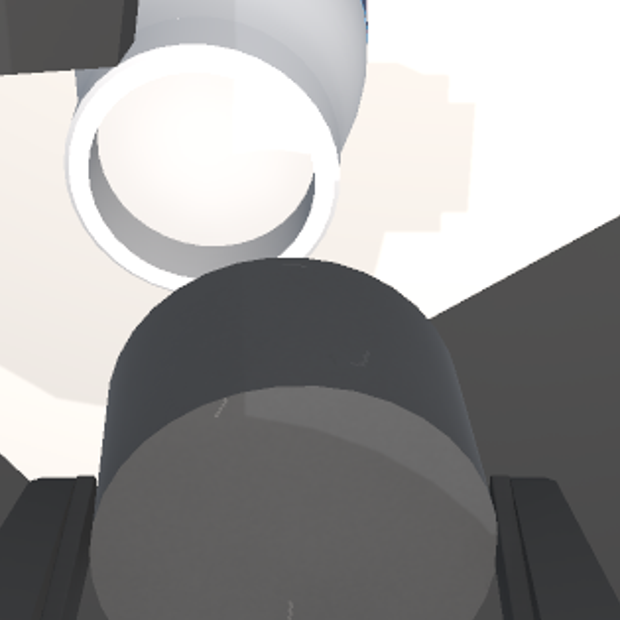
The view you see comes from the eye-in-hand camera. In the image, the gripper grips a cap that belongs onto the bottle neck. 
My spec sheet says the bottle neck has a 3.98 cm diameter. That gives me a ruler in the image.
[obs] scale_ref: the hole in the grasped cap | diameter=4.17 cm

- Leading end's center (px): (284, 418)
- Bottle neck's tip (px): (202, 181)
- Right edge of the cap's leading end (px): (456, 431)
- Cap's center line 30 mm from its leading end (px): (295, 559)
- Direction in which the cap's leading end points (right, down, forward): [-0.07, -0.60, 0.80]
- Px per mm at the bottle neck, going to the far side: 6.3
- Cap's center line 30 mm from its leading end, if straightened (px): (276, 578)
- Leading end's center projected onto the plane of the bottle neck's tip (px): (293, 265)

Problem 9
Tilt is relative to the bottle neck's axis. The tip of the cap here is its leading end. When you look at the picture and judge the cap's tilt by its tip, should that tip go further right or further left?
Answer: The tip should go further right.

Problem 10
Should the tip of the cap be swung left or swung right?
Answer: It should be swung right.

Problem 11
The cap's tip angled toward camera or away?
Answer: away

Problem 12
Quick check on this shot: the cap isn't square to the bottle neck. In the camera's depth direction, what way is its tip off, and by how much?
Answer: Away from the camera, 6°

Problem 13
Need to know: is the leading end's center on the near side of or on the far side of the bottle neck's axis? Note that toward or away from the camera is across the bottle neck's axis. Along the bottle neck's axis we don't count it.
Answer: Far side

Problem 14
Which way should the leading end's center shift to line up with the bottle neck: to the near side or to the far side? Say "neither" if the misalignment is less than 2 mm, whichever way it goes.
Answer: Near side
